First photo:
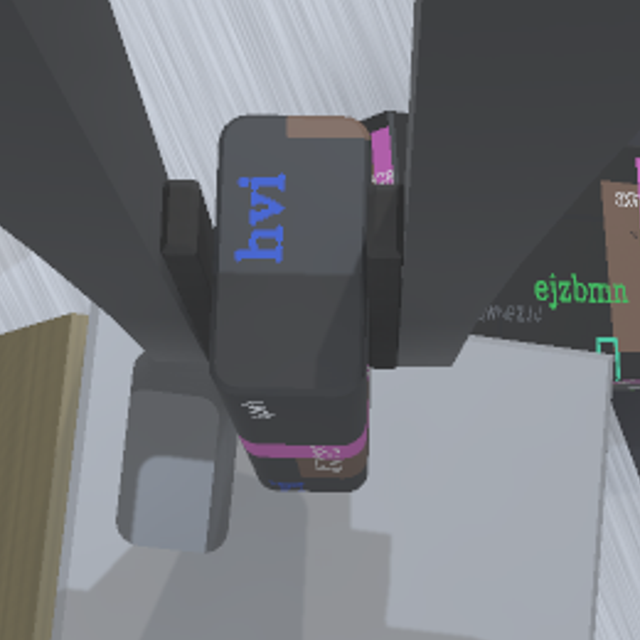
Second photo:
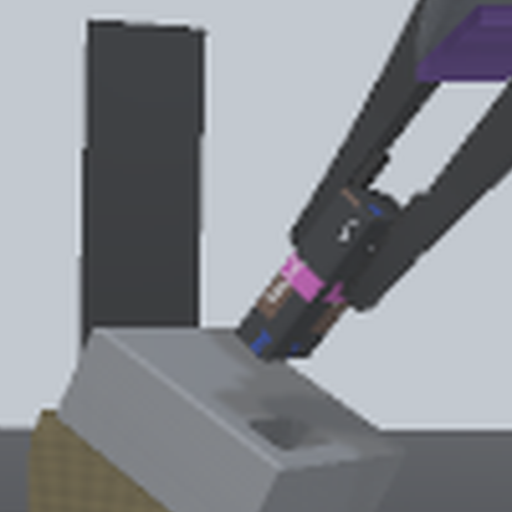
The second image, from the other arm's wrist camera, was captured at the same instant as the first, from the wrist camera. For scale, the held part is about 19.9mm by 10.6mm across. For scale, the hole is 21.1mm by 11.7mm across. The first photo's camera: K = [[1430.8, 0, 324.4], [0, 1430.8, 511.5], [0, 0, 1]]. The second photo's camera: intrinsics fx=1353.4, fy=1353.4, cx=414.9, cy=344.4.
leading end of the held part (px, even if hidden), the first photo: (314, 389)
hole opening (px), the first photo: (180, 449)
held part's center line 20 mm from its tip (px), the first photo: (304, 331)
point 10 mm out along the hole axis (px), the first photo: (189, 434)
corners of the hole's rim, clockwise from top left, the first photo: (135, 344), (245, 359), (225, 555), (113, 543)
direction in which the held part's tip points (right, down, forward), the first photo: [0.03, 0.15, 0.99]
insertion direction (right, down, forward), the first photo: [-0.19, 0.11, 0.98]
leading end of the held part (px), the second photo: (272, 344)
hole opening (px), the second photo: (289, 433)
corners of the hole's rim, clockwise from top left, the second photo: (242, 421), (297, 416), (334, 444), (281, 450)
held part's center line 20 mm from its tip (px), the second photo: (324, 276)
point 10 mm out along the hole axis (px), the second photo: (308, 394)
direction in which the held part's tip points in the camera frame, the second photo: [-0.59, 0.73, 0.35]
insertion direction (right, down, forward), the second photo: [-0.44, 0.86, 0.25]
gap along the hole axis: 16.2 mm
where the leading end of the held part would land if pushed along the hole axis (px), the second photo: (241, 407)
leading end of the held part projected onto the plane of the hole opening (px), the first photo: (287, 419)
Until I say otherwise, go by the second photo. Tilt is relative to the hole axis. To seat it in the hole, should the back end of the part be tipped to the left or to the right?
left
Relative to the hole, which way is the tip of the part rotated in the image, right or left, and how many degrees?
Left, 11 degrees
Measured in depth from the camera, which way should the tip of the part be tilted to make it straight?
Toward the camera
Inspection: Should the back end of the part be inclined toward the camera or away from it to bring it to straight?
The back end should be inclined 7° away from the camera.
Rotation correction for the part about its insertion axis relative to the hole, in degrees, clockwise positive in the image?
+4
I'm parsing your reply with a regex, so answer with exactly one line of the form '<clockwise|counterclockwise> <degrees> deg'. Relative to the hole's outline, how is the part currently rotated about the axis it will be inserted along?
counterclockwise 4 deg
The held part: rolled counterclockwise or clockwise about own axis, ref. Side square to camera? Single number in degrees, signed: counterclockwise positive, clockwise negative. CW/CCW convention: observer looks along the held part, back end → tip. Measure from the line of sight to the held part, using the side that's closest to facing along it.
-23
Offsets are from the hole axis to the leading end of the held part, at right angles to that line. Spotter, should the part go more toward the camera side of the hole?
Yes
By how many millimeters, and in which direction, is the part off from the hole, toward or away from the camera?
1.4 mm away from the camera
